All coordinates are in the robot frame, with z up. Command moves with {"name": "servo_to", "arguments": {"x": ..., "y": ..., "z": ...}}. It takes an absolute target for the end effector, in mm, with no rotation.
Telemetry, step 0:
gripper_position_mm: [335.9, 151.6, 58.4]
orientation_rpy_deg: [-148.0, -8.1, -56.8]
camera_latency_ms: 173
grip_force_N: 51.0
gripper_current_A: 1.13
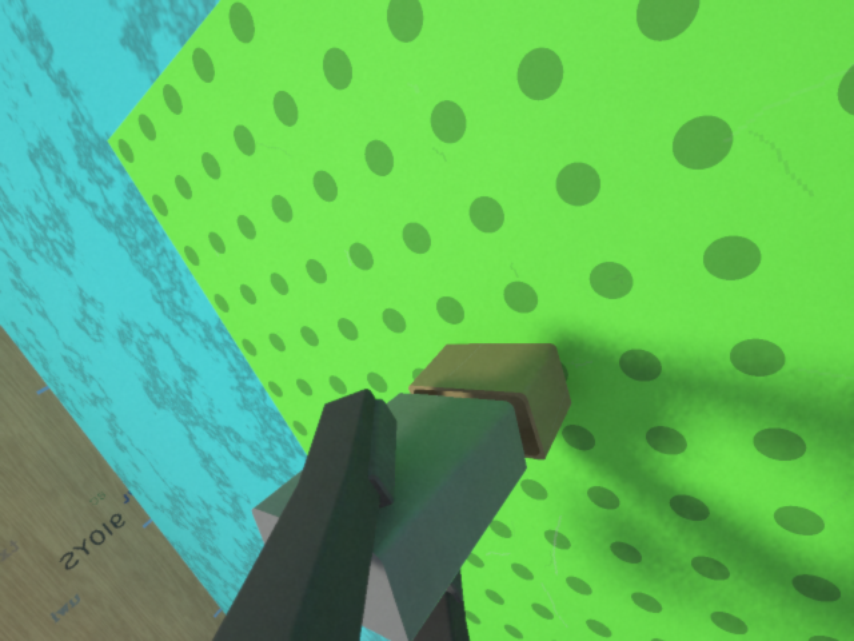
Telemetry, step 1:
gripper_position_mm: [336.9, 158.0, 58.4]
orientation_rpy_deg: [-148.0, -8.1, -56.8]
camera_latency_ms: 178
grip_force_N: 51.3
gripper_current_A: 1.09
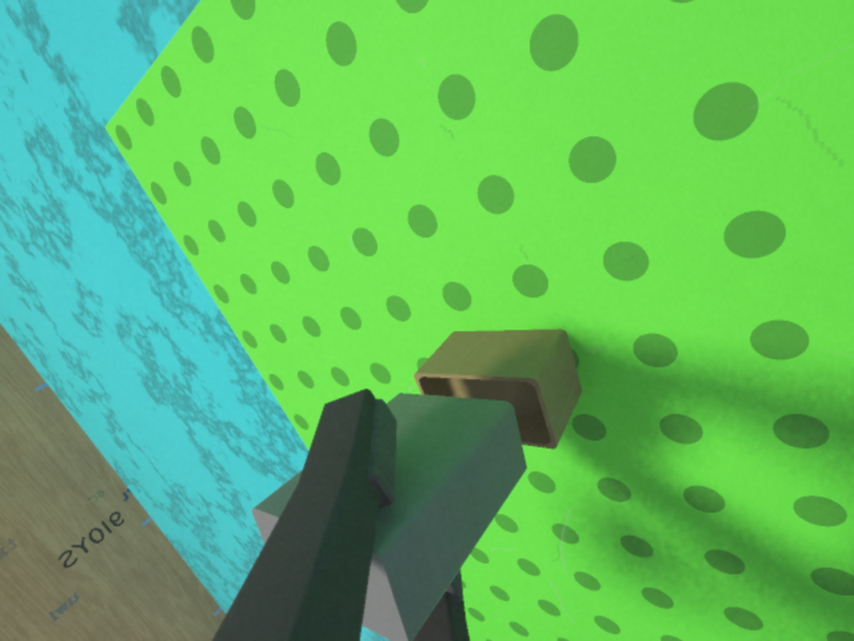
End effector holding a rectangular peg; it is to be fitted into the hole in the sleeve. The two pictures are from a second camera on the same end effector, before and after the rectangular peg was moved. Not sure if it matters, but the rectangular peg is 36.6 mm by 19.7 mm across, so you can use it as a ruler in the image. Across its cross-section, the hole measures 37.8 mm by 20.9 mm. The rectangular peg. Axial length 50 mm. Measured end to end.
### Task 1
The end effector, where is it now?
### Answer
[336.9, 158.0, 58.4]
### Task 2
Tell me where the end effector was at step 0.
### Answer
[335.9, 151.6, 58.4]
